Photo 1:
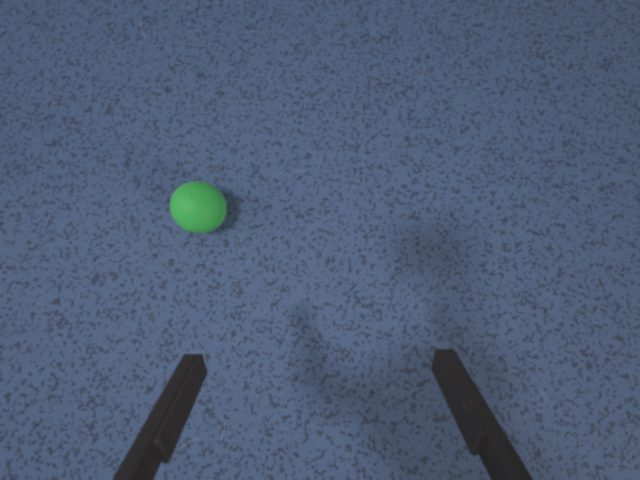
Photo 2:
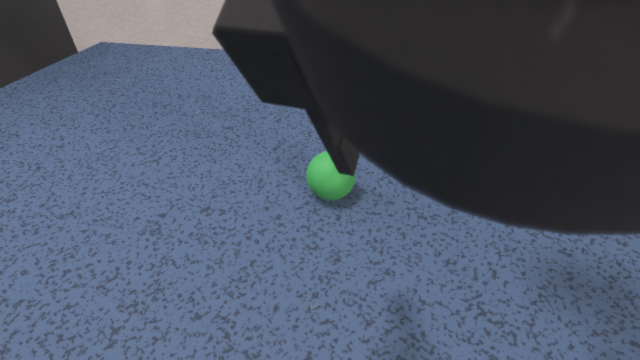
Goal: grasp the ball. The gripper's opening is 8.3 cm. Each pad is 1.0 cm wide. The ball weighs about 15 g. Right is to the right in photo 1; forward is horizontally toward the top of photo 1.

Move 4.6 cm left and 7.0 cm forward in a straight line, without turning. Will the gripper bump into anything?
No.
